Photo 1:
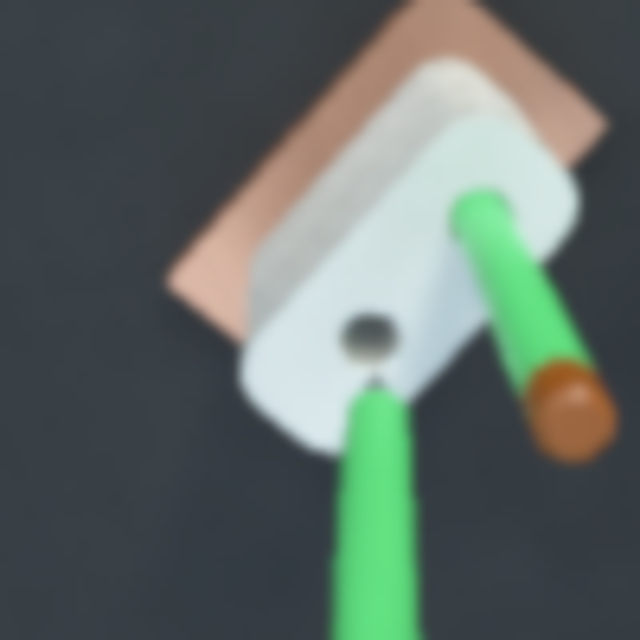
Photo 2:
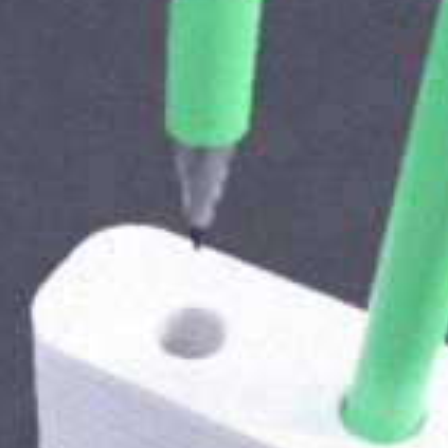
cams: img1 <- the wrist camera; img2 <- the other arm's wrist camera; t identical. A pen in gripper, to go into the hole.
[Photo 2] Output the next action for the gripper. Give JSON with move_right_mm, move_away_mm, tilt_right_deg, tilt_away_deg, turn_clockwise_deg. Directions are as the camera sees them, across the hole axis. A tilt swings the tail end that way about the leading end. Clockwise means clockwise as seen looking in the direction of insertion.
{"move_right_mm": 0.0, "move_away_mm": 0.2, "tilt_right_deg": 0, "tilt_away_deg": -4, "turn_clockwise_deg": 0}

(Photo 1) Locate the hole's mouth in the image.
[369, 341]

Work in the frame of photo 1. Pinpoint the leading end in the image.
[375, 372]

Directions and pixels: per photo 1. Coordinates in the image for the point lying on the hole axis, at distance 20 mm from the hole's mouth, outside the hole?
[378, 394]

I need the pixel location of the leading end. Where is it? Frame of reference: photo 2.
[196, 249]

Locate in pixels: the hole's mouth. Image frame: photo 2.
[190, 328]

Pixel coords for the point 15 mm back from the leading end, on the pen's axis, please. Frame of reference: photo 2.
[205, 128]

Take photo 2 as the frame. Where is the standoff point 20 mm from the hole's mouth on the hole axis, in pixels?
[201, 191]

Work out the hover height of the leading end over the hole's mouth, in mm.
12.2 mm

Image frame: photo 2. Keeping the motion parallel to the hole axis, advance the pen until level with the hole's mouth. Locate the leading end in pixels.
[190, 329]

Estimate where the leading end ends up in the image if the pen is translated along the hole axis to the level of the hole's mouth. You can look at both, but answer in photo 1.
[370, 341]
